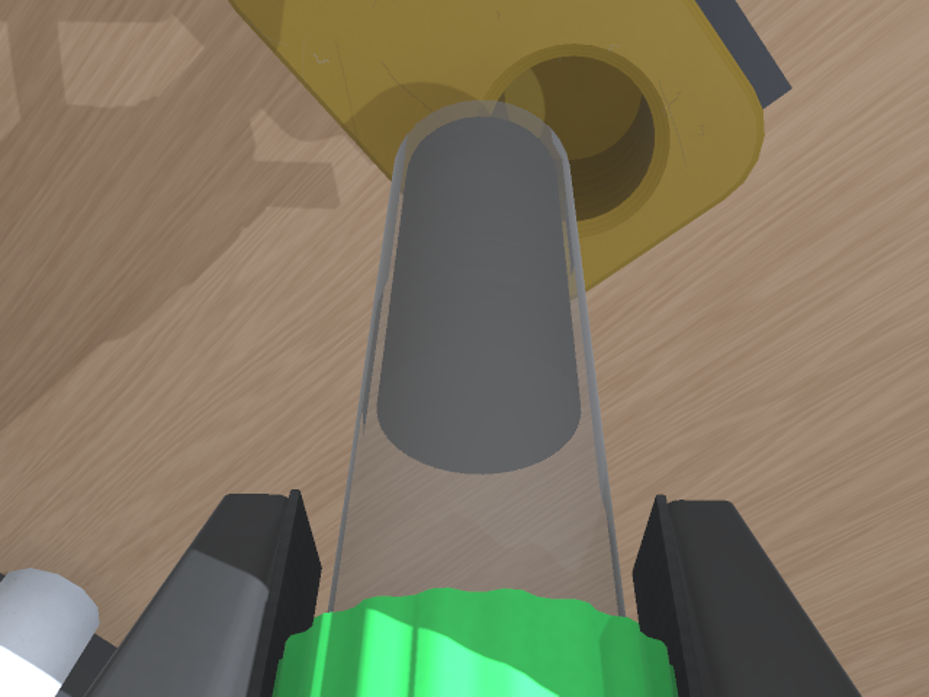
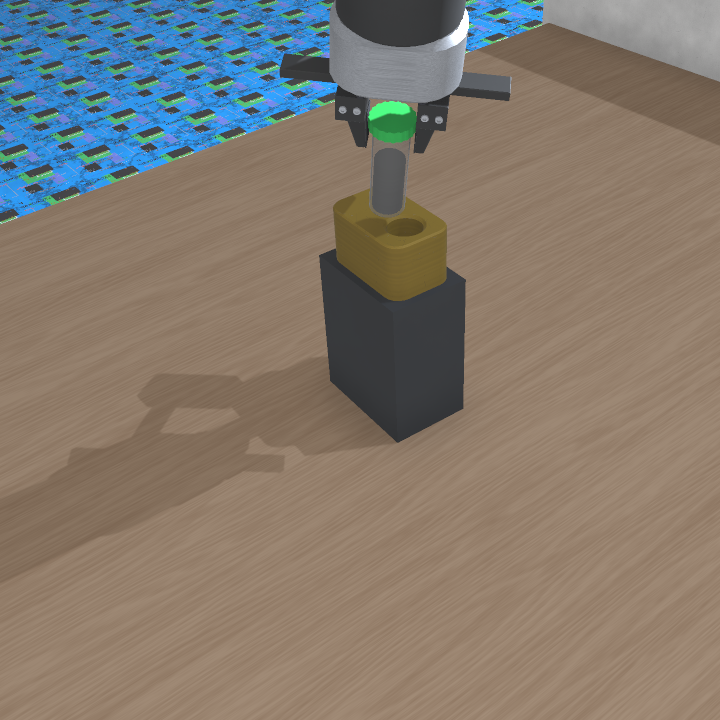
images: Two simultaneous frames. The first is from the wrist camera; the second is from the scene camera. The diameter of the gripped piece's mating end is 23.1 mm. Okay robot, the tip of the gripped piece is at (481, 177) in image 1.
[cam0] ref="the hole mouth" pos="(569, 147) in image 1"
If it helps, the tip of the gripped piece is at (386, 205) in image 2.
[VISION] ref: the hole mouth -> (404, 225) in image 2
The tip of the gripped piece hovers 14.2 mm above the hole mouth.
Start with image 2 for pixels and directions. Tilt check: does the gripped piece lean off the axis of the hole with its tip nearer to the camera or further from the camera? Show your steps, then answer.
If it were straight, the gripped piece would be seen about 60° from end-on
It's seen about 45° from end-on
Its back end leans 60 - 45 = 15° nearer to the camera, so its tip points further from the camera
Answer: further
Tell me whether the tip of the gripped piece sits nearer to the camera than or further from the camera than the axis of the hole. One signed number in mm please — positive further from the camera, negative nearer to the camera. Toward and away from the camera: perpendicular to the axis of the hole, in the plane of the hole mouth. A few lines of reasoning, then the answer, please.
Image 2: tip at (386, 205), hole at (404, 225)
Image 1: tip at (481, 177), hole at (569, 147)
Let g be the gap along the axis, d the offset away from image 2's camera, and s the offset to the right in image 2
s ≈ -11.2 mm
In image 2 it looks 12.7 mm out along the axis: 0.86 g + 0.51 d + 0.01 s = 12.7
In image 1 it looks 4.0 mm out along the axis: 0.3 g - 0.95 d - 0.09 s = 4.0
Solving: g = 14.1 mm, d = 1.3 mm
Answer: 1.3
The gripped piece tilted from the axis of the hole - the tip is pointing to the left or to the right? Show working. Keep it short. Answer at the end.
Tip at (386, 205)
50 mm back along its center line: (390, 146)
If it were straight, that would be at (384, 134)
The difference has a component of 6.3 px to the right
At about 1.64 px/mm, that's 6.3 / 1.64 = 3.8 mm
Its back end leans asin(3.8 / 50) = 4° that way, so its tip points to the left
Answer: left
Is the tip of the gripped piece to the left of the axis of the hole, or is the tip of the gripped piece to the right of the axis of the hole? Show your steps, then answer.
Tip at (386, 205), hole at (404, 225)
Gap along the axis ≈ 14.2 mm
Pushed straight in, it lands at (387, 224)
Its miss has a component of 17.1 px to the left
Scale that way ≈ 1.53 px/mm
Offset = 17.1 / 1.53 = 11.2 mm
Answer: left
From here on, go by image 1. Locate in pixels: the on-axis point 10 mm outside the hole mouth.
(568, 170)
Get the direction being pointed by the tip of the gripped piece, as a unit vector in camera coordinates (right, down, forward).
[0.02, -0.73, 0.68]
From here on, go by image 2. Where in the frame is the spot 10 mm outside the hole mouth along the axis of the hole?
(404, 211)
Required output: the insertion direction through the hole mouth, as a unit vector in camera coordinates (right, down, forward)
[0.05, 0.78, 0.62]
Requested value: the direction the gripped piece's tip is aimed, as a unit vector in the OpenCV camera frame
[-0.03, 0.59, 0.80]
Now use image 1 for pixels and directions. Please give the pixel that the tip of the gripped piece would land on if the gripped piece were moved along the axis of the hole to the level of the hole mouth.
(492, 144)
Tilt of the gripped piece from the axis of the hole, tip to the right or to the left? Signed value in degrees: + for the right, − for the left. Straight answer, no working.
-8
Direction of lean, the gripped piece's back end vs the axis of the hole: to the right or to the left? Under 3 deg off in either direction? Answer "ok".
right
